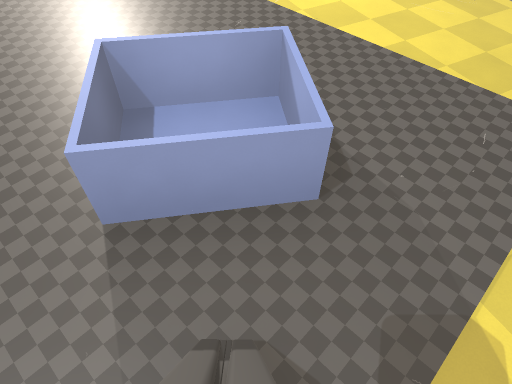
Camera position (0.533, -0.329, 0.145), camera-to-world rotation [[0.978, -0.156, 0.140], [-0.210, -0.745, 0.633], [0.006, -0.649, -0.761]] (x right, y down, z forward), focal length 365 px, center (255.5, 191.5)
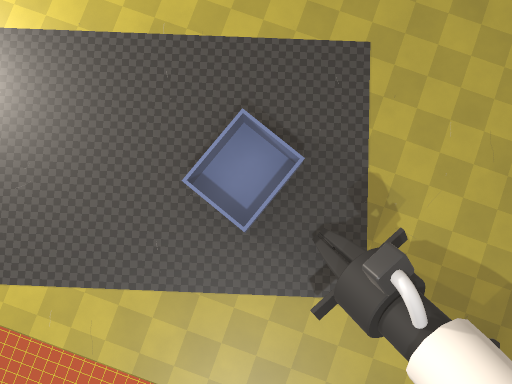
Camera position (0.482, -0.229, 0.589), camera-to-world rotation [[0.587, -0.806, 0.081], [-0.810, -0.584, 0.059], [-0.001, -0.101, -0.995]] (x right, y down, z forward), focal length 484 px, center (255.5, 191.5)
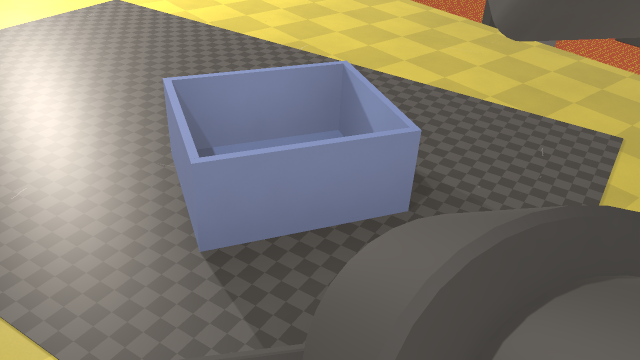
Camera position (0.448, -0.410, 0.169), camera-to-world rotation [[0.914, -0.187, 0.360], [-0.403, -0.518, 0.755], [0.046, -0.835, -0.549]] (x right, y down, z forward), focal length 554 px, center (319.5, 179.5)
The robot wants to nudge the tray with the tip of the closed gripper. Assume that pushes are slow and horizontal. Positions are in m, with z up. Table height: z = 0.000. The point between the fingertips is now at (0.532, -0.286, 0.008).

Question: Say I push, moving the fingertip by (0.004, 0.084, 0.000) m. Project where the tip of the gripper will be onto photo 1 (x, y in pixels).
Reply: (208, 179)

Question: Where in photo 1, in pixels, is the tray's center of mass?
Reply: (204, 125)

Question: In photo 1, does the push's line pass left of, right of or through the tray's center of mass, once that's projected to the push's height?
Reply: Through it

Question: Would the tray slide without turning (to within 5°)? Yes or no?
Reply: Yes

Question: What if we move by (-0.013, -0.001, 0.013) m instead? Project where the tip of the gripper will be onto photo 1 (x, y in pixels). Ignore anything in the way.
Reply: (186, 348)

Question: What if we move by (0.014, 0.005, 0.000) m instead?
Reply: (260, 328)
